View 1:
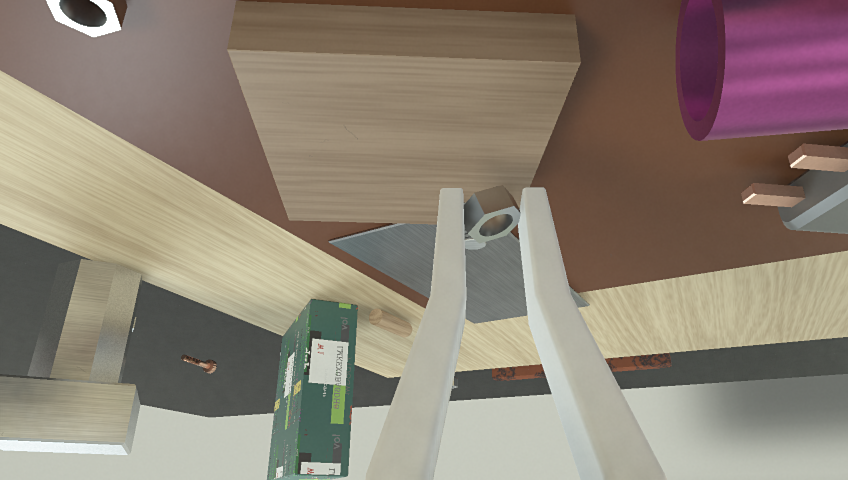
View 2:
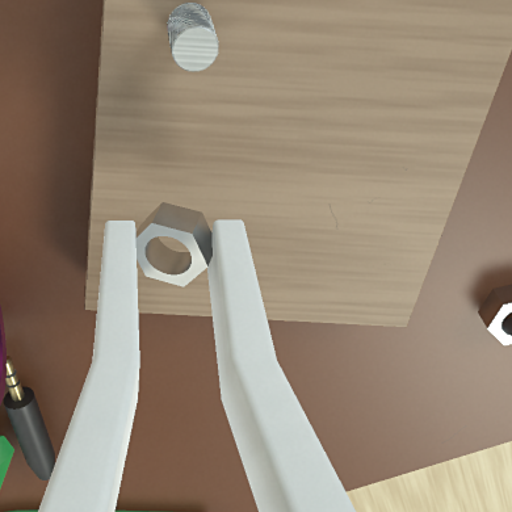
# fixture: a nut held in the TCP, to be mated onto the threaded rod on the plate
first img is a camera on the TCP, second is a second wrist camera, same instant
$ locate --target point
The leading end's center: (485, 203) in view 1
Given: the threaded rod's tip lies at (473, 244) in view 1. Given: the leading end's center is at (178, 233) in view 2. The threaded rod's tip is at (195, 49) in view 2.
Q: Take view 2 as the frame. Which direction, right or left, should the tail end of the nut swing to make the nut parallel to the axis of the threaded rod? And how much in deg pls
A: Right, 21°

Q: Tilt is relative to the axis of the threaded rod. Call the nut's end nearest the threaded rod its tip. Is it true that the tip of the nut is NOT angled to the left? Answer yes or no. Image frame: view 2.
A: yes

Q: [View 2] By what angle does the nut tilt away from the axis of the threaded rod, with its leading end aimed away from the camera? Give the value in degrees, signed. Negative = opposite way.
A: -2

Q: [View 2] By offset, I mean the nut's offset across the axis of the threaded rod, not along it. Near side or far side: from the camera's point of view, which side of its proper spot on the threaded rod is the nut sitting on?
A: Far side

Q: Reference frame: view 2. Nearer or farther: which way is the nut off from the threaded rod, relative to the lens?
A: Farther

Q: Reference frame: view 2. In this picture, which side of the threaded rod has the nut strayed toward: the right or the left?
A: It has strayed toward the left.

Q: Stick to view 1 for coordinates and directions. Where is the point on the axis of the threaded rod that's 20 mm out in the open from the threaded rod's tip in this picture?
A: (475, 308)

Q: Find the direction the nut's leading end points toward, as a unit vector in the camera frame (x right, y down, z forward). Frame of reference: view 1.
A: [-0.34, -0.80, 0.49]

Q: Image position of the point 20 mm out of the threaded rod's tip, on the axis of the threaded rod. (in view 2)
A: (208, 98)

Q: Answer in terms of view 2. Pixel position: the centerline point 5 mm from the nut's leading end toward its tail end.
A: (171, 249)

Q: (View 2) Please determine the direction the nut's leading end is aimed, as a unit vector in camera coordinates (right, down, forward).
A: [0.37, -0.64, 0.67]

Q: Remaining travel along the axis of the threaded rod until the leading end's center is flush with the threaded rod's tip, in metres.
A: 0.004 m

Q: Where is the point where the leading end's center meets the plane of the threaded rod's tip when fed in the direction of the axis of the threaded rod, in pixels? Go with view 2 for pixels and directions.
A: (177, 222)

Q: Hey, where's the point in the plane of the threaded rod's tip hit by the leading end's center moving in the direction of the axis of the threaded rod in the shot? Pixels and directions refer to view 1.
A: (484, 190)

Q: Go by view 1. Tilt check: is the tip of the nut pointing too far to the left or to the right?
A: left
